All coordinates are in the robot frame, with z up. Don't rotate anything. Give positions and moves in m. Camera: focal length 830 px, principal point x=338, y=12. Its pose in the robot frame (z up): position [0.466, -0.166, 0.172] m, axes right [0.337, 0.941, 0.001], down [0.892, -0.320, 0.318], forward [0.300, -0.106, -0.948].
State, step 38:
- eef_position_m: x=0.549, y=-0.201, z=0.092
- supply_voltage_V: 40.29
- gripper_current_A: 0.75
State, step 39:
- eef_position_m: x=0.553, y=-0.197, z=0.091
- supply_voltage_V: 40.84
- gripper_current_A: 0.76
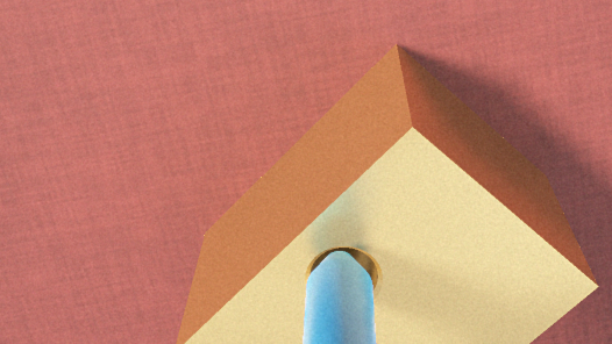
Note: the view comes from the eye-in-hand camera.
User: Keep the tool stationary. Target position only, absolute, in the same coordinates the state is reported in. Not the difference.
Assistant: x=0.553, y=-0.197, z=0.091
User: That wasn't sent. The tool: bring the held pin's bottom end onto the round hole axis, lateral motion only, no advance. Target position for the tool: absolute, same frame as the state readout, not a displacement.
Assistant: x=0.557, y=-0.197, z=0.091
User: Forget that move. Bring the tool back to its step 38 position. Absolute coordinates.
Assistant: x=0.549, y=-0.201, z=0.092
